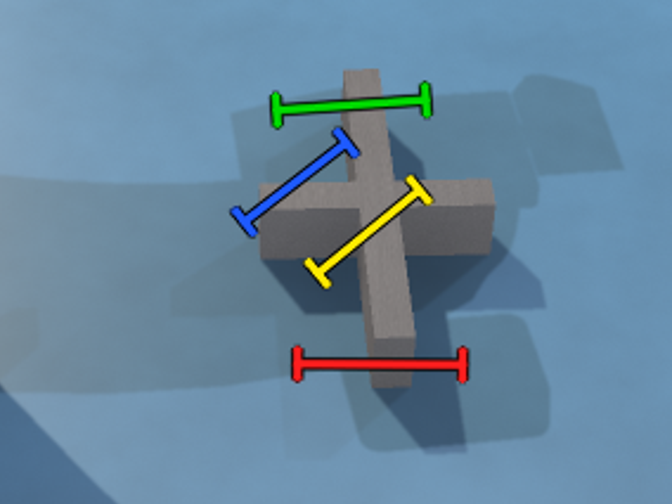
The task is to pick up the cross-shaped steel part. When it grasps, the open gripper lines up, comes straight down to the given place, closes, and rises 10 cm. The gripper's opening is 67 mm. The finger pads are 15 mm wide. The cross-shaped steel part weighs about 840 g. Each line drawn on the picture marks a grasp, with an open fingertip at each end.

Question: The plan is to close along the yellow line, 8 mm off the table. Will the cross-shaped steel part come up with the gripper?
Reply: Yes.
